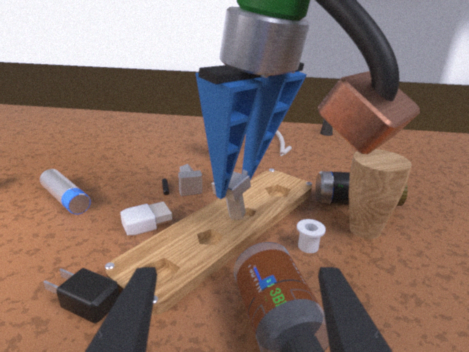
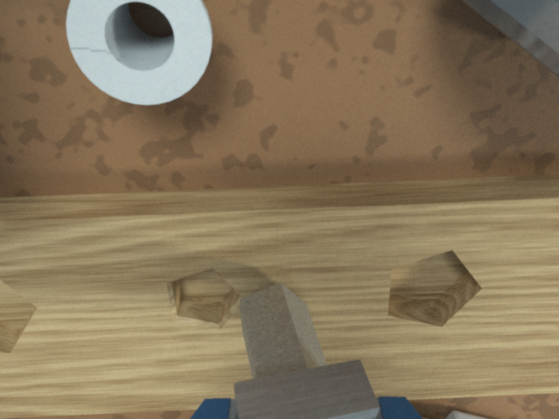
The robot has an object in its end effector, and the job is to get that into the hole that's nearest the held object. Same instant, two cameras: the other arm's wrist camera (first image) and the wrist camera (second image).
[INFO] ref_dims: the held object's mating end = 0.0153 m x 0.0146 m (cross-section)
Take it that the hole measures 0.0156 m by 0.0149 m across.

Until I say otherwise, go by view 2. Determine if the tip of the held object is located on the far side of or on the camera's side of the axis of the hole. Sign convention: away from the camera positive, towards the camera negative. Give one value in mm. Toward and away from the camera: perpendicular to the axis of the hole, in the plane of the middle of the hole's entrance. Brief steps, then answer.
View 2: tip at (269, 308), hole at (203, 300)
View 1: tip at (237, 215), hole at (247, 211)
Let g be the gap along the axis, d the offset away from view 2's camera, and s the offset to the right in view 2
s ≈ 14.7 mm
In view 2 it looks 0.0 mm out along the axis: 0.64 g + 0.76 d - 0.06 s = 0.0
In view 1 it looks -8.9 mm across the axis (right is positive): -0.74 d - 0.67 s = -8.9
Solving: g = 2.9 mm, d = -1.3 mm
Final answer: -1.3

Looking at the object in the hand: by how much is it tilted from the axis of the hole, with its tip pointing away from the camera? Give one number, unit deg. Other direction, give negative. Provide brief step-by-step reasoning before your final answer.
Tip at (269, 308)
20 mm back along its center line: (289, 380)
If it were straight, that would be at (270, 376)
The difference has a component of 4.6 px away from the camera
At about 3.71 px/mm, that's 4.6 / 3.71 = 1.2 mm
Its rear end leans asin(1.2 / 20) = 3° that way, so its tip points towards the camera
Final answer: -3

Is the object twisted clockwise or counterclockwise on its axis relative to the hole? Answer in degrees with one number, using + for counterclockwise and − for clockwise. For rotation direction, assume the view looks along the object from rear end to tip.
0

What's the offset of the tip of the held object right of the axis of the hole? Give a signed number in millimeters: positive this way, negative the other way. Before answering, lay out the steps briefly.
Tip at (269, 308), hole at (203, 300)
Gap along the axis ≈ 3.0 mm
Pushed straight in, it lands at (269, 299)
Its miss has a component of 65.8 px right
Scale that way ≈ 4.48 px/mm
Offset = 65.8 / 4.48 = 14.7 mm
Final answer: 14.7

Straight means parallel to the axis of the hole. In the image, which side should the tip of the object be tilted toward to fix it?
Right

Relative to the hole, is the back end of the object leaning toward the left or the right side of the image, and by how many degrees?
Toward the right side, 11 degrees
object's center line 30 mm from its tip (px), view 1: (231, 187)
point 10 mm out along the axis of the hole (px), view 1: (248, 202)
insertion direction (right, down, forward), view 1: [-0.03, 0.89, 0.45]
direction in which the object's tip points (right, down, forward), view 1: [0.15, 0.84, 0.52]
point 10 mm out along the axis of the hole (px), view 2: (199, 331)
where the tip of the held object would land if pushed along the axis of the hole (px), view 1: (237, 218)

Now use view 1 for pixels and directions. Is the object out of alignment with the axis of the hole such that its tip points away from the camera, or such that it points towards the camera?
away

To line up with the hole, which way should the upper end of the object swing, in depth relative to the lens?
Away from the lens
